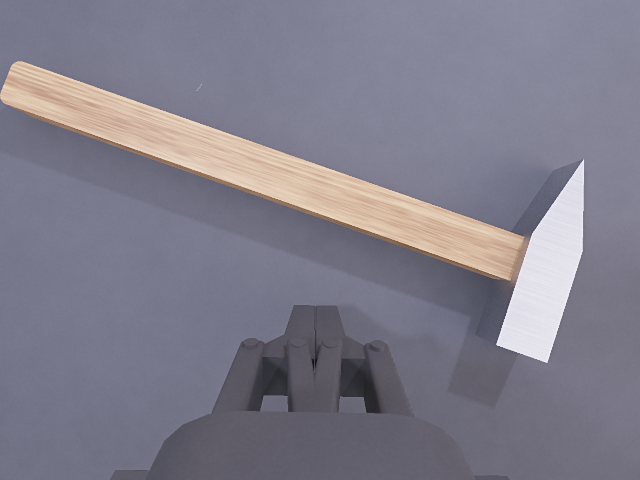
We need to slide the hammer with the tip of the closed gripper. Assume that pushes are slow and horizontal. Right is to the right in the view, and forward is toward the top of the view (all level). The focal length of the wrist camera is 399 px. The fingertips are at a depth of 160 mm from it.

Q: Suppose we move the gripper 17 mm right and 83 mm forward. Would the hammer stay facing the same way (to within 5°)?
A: No

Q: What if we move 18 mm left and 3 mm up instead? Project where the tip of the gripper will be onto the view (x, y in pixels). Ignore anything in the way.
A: [269, 322]

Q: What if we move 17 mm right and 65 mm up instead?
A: [384, 363]
